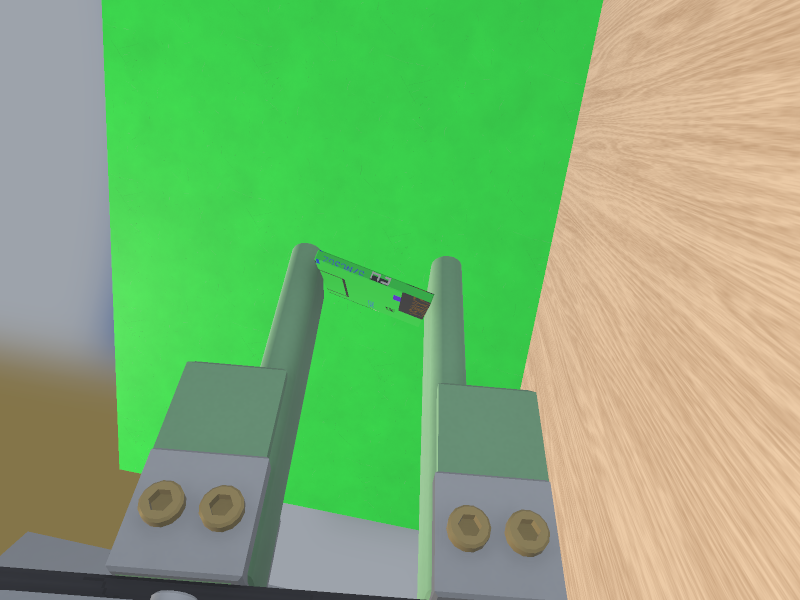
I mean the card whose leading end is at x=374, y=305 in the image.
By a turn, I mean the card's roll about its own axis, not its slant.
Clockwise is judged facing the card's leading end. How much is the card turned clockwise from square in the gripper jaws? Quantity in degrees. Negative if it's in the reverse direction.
-16
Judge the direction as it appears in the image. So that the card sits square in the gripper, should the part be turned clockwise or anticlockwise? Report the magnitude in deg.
16° anticlockwise
